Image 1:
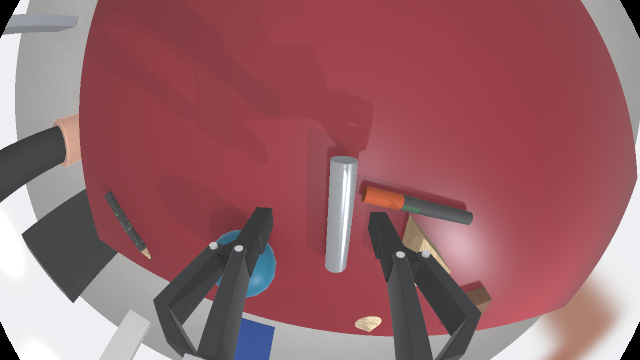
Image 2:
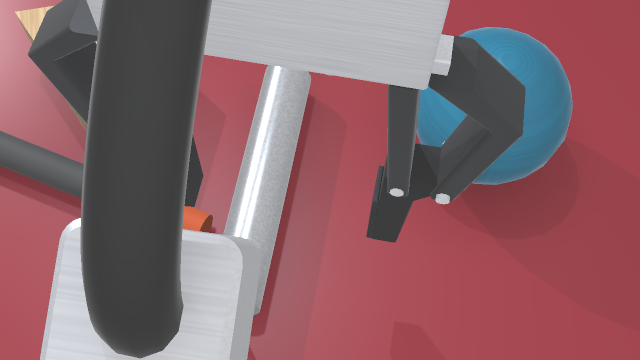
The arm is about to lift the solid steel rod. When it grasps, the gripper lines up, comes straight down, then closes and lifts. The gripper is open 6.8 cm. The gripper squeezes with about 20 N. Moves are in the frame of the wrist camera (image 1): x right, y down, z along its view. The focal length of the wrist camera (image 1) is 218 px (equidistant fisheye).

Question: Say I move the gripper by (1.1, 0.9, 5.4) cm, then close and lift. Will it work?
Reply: No.
